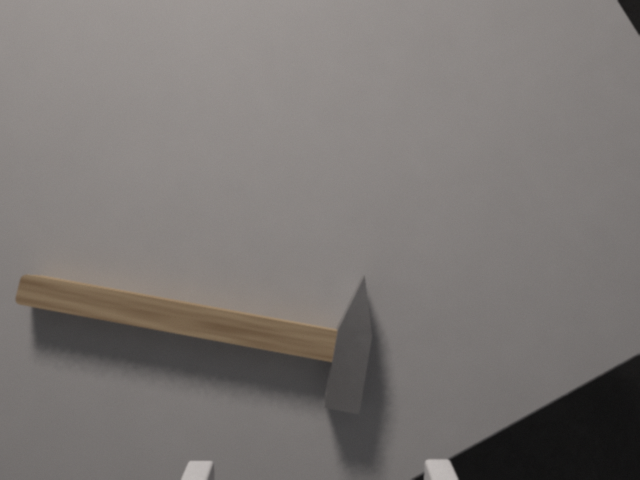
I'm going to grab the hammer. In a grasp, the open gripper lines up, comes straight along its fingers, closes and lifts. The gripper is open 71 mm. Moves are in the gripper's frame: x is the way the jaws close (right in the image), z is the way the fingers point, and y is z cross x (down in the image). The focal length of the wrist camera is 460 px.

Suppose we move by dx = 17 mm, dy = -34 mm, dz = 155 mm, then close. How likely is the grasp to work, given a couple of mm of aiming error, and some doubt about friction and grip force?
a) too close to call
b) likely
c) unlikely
c

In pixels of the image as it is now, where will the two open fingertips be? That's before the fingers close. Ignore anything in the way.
[291, 276] and [398, 276]

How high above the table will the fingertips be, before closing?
26 mm
